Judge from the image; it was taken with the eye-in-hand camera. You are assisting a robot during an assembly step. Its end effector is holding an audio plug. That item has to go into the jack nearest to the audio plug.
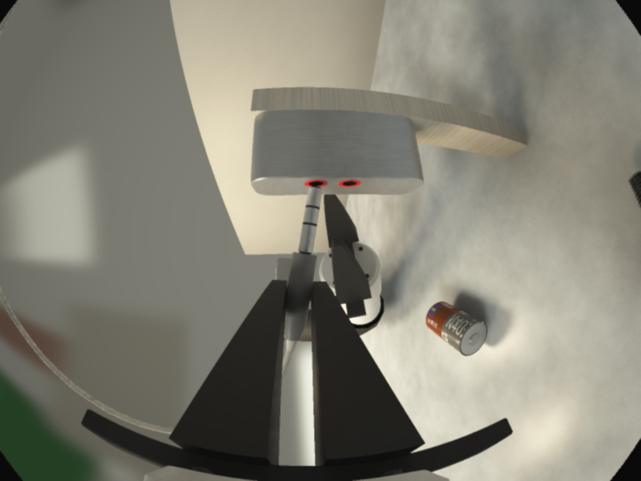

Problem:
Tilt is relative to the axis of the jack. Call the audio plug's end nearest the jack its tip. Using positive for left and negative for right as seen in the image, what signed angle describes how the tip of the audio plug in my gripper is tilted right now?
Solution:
-11.2°
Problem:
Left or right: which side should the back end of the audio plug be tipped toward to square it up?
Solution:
Right
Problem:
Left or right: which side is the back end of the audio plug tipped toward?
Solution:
Left
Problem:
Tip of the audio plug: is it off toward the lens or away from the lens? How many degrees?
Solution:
Toward the lens, 2.6°
